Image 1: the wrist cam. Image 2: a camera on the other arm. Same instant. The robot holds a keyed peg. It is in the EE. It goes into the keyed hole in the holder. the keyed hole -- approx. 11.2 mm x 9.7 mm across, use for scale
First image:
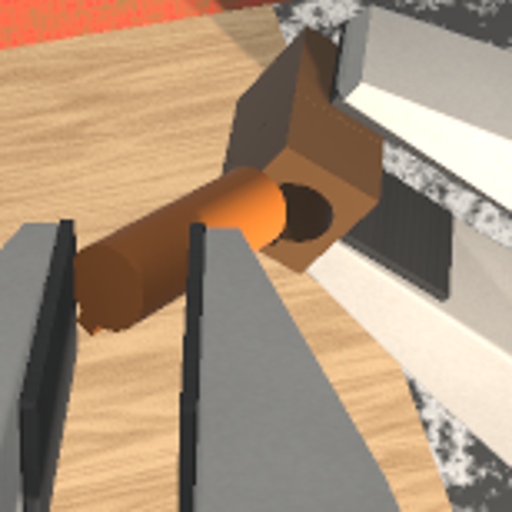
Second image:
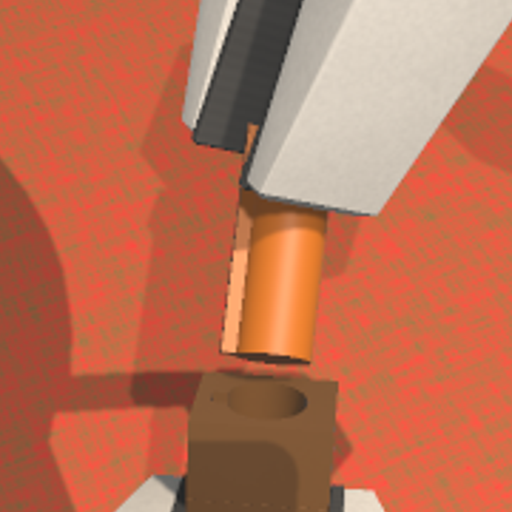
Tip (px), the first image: (251, 205)
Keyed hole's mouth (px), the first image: (293, 213)
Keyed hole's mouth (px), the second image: (266, 400)
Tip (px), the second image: (272, 359)
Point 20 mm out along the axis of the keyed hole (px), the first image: (273, 339)
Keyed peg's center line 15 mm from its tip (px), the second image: (286, 237)
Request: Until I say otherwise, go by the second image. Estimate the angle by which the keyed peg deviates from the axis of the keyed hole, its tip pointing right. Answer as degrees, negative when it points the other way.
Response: -4
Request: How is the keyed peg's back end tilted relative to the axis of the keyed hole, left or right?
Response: Right
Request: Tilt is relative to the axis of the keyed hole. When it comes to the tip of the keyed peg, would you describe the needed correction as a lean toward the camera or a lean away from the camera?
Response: Away
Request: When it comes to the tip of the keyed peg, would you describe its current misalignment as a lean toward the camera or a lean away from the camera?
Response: Toward
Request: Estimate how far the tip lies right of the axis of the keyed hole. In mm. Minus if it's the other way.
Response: 0.5
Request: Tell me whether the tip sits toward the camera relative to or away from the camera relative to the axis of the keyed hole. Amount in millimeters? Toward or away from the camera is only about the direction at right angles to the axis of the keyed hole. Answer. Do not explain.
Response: Away, 5.7 mm
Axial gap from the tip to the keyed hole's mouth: 2.7 mm
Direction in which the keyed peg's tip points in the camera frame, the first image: [0.58, -0.22, 0.78]
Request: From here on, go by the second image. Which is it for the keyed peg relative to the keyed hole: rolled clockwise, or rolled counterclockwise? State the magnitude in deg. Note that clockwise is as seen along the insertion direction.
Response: Counterclockwise, 11°
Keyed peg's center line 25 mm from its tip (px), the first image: (123, 278)
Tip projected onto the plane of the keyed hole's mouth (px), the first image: (254, 189)
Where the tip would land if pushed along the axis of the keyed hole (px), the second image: (271, 379)
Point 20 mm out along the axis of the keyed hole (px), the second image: (274, 237)
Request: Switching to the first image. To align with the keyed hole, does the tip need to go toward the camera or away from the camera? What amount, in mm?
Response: Away, 2.7 mm
